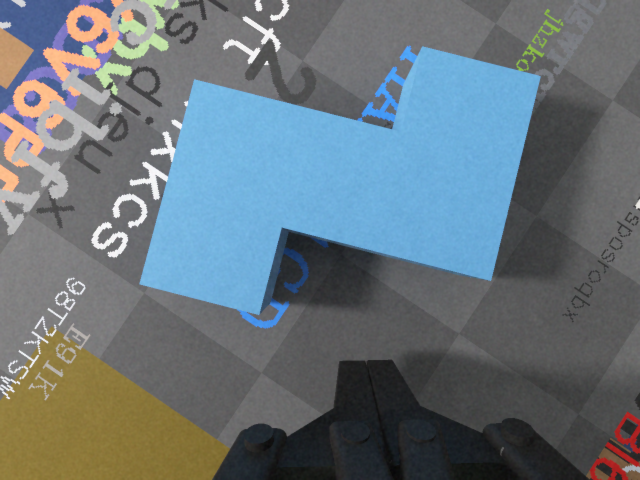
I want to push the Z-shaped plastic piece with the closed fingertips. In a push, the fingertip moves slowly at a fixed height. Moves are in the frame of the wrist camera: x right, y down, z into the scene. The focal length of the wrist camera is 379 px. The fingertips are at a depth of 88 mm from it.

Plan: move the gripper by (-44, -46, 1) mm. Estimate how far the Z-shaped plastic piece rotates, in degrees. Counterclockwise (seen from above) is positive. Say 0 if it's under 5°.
-45

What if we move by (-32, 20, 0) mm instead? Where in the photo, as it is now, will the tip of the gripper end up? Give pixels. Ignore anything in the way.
(230, 478)
